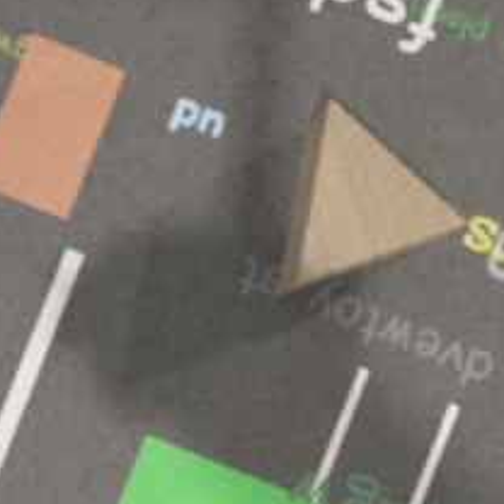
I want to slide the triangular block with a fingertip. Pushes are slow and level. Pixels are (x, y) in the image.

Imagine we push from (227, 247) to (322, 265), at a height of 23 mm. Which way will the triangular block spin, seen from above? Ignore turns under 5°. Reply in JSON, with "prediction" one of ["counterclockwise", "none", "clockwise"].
{"prediction": "counterclockwise"}
